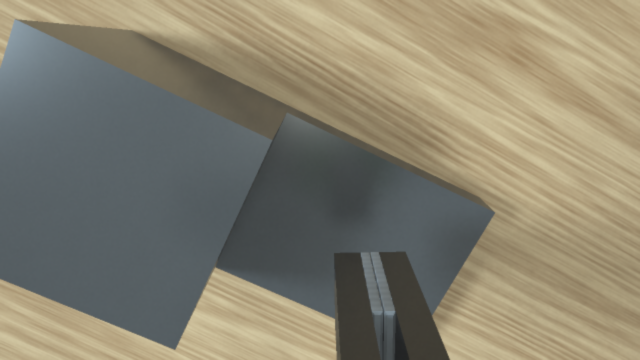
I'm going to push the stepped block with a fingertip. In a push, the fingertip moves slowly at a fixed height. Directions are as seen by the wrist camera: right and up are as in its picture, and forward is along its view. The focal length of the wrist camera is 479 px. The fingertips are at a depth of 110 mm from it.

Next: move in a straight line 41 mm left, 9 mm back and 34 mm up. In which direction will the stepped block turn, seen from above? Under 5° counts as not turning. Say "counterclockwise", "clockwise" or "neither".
counterclockwise
